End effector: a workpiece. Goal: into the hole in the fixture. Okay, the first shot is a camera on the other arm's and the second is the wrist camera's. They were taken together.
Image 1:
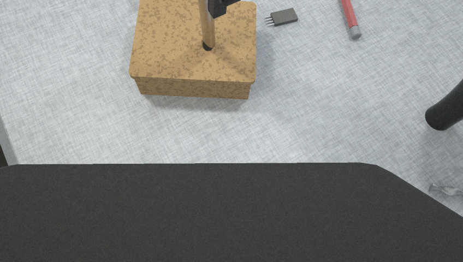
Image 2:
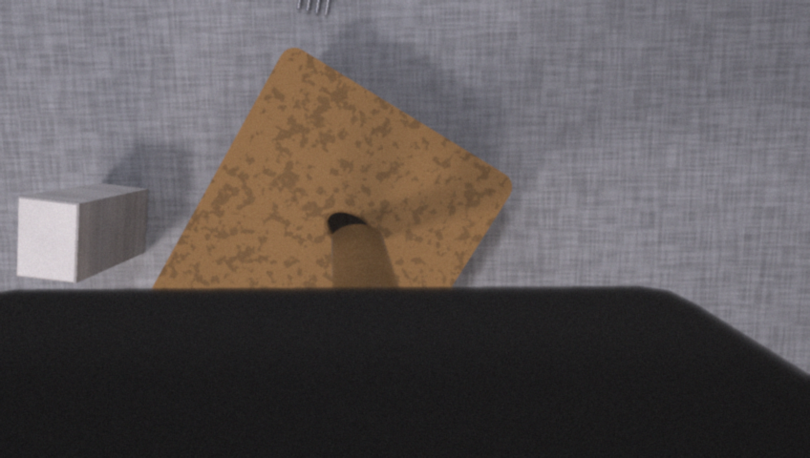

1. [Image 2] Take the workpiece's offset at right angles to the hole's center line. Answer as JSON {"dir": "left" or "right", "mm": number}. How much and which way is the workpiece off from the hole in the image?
{"dir": "right", "mm": 2.9}
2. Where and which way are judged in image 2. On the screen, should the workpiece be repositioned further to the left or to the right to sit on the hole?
It should be repositioned further to the left.
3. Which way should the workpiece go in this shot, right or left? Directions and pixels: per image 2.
It should go left.
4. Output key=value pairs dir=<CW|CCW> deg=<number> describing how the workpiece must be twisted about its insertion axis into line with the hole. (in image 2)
dir=CW deg=32
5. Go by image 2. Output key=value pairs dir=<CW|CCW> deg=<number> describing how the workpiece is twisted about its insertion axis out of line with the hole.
dir=CCW deg=32
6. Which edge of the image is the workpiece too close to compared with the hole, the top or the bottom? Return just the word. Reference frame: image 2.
bottom
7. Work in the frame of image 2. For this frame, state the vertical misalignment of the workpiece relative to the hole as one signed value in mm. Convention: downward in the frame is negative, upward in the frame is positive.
-0.9 mm
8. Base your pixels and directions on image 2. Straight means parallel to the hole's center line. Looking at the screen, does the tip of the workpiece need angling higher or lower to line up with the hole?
Lower
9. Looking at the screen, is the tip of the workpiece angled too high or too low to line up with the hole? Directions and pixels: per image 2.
Too high
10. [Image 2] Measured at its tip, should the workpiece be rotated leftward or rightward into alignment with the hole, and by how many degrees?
Rightward, 8°
